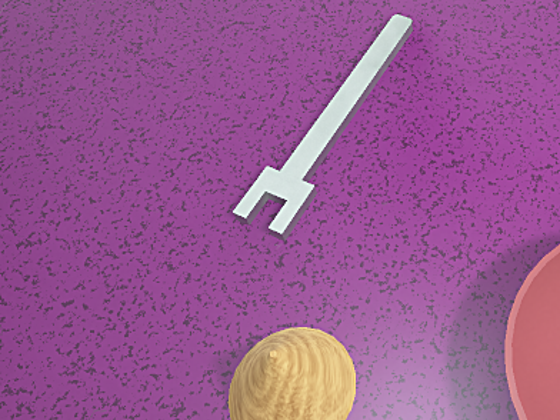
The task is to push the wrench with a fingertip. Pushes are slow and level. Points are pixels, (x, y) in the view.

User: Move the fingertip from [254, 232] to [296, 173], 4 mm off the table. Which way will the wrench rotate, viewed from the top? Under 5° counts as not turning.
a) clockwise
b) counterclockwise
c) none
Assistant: c
